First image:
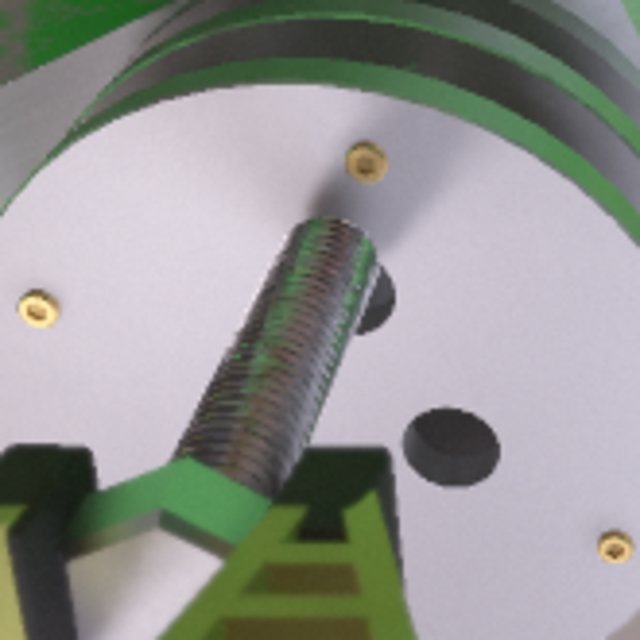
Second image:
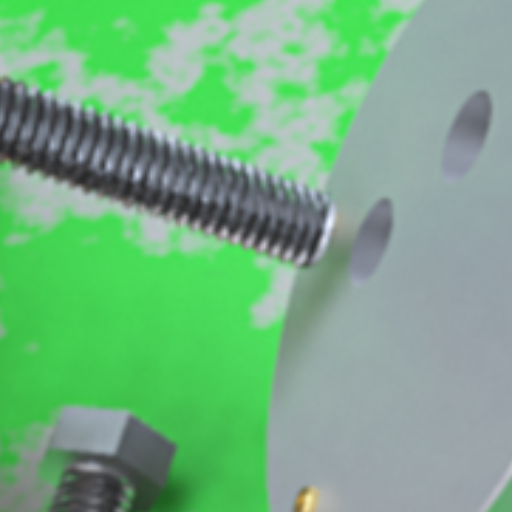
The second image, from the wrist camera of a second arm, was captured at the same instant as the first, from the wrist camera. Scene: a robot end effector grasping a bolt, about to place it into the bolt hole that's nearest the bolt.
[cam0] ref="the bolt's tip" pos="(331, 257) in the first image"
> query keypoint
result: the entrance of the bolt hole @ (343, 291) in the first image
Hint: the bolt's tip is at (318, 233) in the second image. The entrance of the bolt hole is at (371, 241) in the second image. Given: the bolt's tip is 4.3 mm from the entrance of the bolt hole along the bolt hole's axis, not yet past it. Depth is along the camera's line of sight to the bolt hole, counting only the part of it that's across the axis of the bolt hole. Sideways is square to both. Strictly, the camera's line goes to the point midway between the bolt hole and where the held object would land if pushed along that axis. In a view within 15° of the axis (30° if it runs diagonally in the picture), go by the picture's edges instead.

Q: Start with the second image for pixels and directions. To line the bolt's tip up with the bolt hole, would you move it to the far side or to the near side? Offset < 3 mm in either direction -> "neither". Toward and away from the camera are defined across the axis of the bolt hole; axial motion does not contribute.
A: Near side
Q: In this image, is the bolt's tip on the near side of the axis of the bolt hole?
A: No
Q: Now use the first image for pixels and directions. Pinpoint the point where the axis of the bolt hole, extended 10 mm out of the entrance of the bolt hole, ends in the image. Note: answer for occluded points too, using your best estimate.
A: (322, 339)
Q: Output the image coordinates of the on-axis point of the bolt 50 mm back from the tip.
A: (190, 562)
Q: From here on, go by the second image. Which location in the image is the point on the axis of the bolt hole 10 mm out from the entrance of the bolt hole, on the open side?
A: (294, 213)
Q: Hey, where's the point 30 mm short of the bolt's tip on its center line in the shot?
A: (76, 146)
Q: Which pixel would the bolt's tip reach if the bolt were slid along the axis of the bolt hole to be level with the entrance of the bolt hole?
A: (350, 244)
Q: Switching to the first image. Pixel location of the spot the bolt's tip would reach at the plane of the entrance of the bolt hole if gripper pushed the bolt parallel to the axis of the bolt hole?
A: (340, 238)
